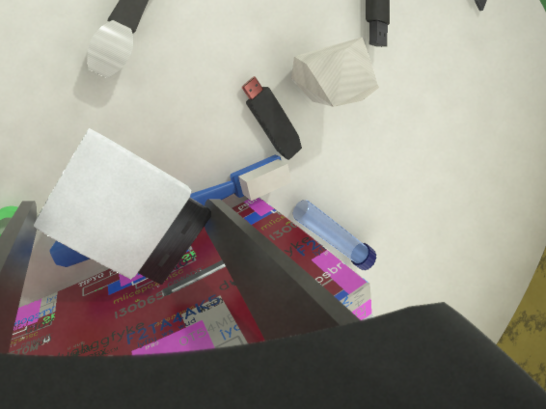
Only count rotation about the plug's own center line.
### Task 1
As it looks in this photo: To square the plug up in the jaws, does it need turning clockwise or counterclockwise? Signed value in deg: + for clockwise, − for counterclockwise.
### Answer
-3
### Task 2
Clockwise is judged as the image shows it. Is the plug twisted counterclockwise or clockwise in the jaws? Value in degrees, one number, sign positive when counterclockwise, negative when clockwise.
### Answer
-3
